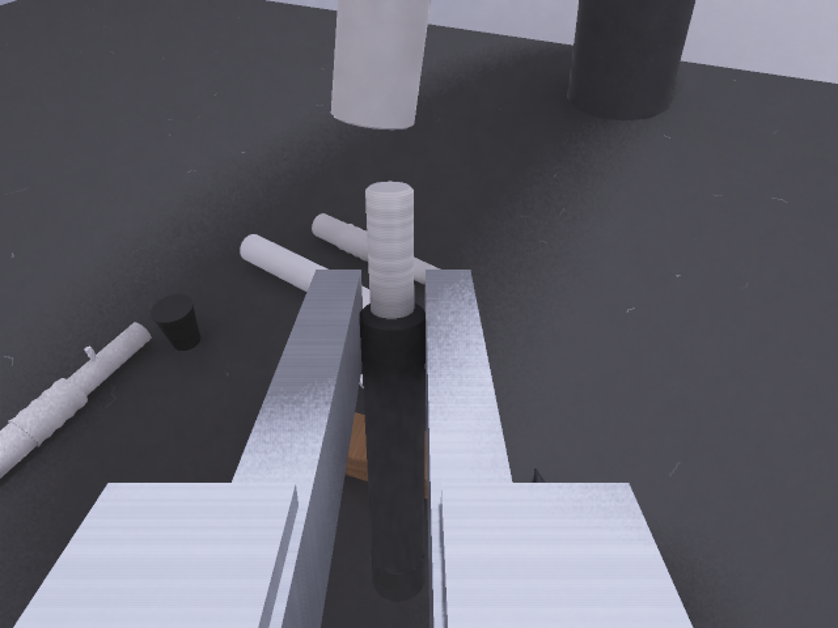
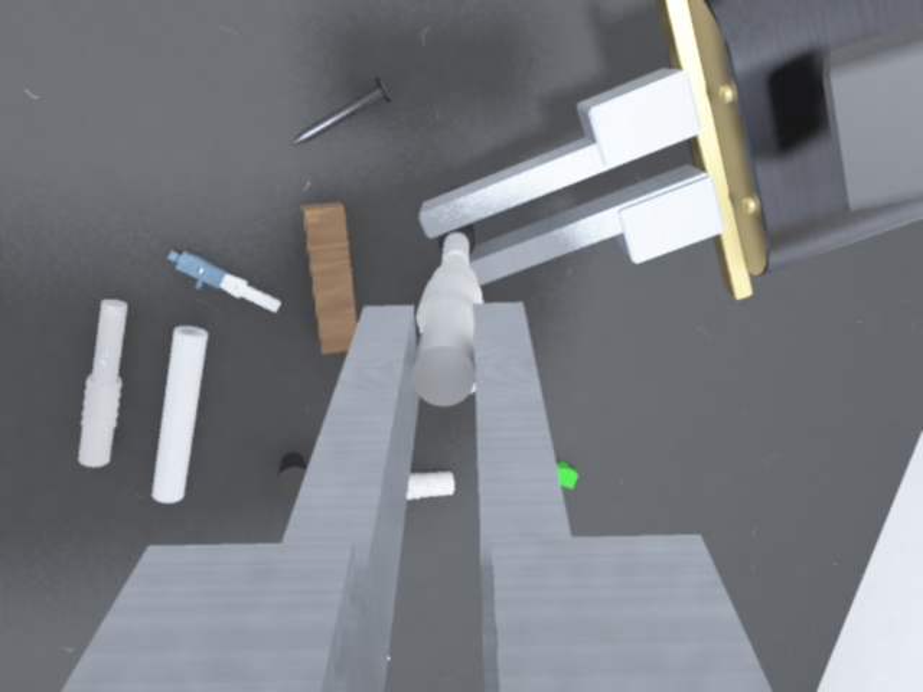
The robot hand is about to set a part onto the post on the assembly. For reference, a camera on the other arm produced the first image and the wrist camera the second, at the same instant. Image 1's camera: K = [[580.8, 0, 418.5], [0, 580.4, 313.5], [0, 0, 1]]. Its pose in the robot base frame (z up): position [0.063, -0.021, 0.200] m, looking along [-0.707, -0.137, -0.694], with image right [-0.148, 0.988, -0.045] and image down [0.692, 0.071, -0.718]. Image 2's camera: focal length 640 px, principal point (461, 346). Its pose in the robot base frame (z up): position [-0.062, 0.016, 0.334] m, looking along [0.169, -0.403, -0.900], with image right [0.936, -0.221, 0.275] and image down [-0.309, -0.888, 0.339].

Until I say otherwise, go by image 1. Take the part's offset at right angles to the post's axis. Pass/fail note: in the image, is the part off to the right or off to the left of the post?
Off to the left
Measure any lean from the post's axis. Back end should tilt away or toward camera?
away
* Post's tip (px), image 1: (389, 186)
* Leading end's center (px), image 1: (372, 119)
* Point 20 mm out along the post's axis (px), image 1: (386, 59)
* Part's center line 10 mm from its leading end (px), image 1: (379, 53)
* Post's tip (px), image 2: (455, 264)
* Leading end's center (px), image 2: (454, 284)
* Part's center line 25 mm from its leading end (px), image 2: (452, 302)
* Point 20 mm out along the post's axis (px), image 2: (454, 285)
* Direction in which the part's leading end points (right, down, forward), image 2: [0.01, -0.27, 0.96]
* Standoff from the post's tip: 11.0 mm
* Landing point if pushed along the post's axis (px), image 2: (454, 273)
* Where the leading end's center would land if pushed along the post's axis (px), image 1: (375, 184)
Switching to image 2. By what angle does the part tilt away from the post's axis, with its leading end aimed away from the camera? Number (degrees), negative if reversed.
9
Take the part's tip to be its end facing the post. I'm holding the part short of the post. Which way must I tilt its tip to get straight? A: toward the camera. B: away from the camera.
A
